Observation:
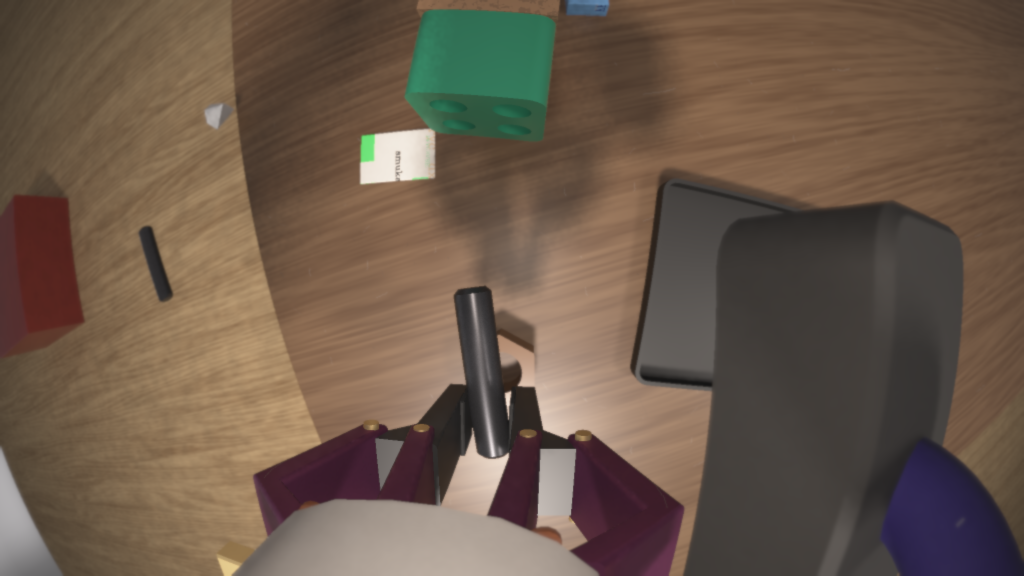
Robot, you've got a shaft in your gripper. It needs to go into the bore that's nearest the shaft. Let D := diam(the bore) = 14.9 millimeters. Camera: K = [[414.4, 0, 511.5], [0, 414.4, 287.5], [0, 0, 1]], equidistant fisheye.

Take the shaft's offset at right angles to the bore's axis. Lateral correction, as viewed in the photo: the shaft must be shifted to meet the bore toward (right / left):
Right
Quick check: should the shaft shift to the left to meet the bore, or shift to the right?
It should shift to the right.
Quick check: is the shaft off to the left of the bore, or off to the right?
It's off to the left.
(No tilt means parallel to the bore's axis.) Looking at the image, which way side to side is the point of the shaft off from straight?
Left
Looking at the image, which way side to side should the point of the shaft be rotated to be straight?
Right
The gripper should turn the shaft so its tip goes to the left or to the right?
So the tip goes to the right.
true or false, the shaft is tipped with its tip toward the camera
false
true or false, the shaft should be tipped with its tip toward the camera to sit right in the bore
true
